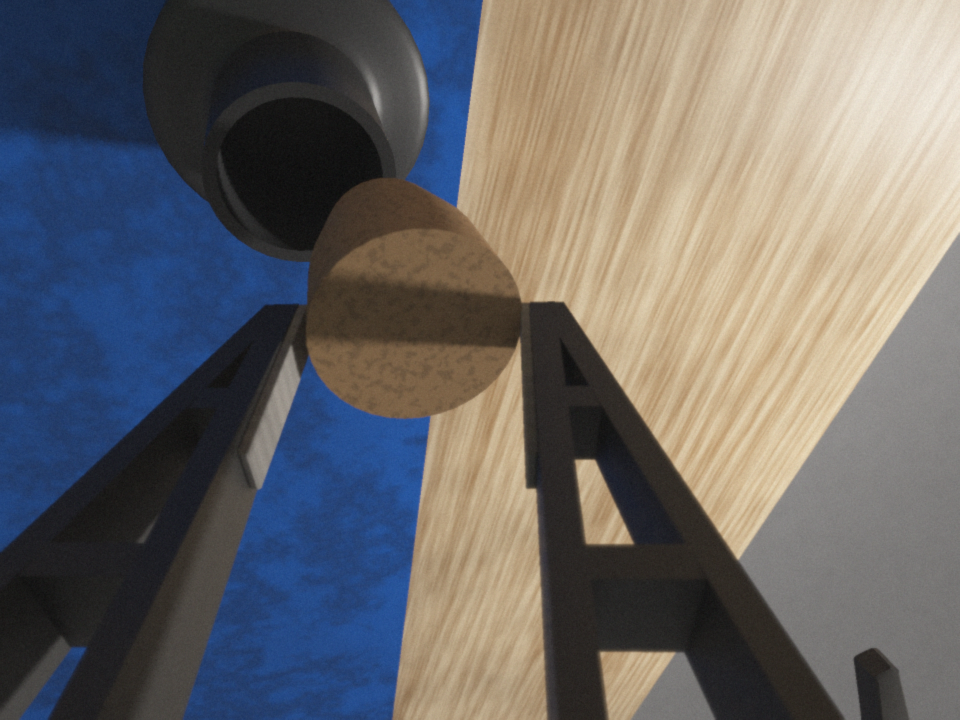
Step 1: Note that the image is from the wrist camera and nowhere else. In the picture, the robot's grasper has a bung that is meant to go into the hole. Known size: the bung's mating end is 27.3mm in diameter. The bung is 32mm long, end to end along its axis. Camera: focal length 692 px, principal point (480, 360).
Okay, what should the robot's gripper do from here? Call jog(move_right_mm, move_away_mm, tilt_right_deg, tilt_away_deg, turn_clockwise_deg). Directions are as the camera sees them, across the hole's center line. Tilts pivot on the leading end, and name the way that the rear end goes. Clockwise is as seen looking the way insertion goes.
jog(-12.1, -7.6, 0, 5, 0)
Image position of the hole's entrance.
(302, 179)
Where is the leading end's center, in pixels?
(387, 236)
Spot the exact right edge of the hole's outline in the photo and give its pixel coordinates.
(381, 166)
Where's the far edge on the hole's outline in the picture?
(319, 249)
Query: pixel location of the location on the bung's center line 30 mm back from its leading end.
(415, 323)
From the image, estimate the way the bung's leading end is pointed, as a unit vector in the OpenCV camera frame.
[-0.24, -0.54, 0.81]
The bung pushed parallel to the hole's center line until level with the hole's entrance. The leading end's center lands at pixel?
(378, 207)
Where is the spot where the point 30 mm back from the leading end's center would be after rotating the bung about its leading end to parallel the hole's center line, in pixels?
(417, 339)
